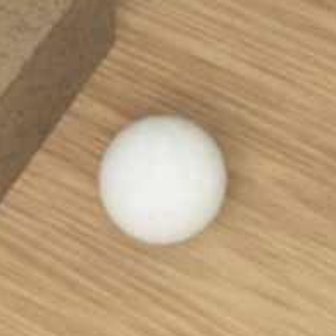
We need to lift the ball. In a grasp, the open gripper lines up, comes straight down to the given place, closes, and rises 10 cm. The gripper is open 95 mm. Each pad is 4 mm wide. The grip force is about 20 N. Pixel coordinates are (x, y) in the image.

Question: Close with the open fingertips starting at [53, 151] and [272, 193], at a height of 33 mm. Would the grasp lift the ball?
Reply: Yes.
